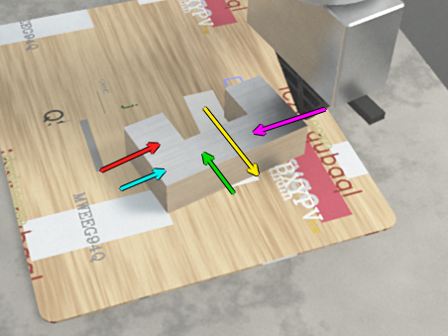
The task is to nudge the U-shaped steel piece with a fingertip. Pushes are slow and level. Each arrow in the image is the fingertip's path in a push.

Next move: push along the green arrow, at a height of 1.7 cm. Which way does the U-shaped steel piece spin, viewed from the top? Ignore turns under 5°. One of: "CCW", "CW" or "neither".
CW

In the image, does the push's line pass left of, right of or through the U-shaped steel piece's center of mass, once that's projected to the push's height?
Left of it

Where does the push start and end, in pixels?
From (233, 192) to (204, 154)
